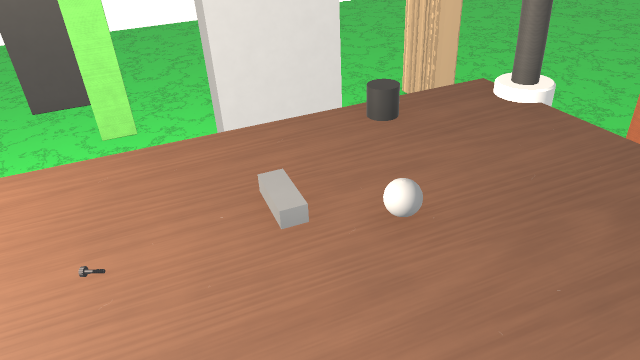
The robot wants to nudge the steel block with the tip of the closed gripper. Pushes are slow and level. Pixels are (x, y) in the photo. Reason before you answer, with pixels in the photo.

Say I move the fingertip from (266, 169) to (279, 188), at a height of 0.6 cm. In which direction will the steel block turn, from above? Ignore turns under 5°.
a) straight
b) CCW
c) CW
Center of mass: (282, 197)
Looking along the push, its line passes 0.4 cm left of the center of mass.
That leaves almost no lever to turn it.
Answer: a
